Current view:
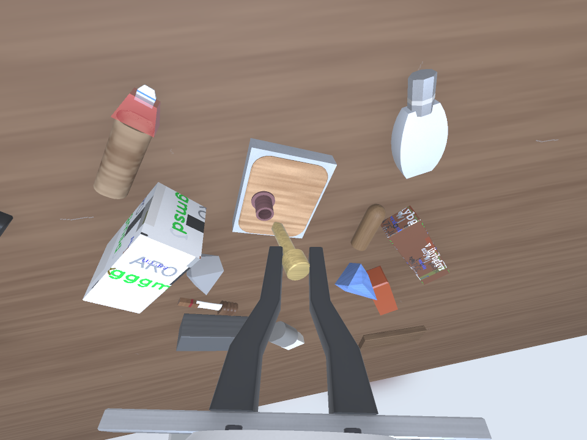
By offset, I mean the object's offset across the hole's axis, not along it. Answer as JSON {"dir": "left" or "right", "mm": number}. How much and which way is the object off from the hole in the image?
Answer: {"dir": "right", "mm": 5.2}
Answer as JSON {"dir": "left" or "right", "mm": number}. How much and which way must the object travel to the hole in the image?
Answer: {"dir": "left", "mm": 5.2}
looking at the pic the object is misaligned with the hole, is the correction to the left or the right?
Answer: to the left
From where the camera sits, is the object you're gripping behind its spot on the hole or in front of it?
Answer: Behind
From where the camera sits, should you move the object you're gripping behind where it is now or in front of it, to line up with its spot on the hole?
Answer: In front
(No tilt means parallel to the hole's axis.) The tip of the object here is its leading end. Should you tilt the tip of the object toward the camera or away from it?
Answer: toward
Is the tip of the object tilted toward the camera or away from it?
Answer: away
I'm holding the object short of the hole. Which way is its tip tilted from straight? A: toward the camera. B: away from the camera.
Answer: B
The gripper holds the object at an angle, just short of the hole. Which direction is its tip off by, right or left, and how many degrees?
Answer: Left, 11.0 degrees
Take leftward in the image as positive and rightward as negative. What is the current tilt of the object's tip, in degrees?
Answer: 11.0°
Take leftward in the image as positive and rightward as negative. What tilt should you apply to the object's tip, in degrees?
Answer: -11.0°
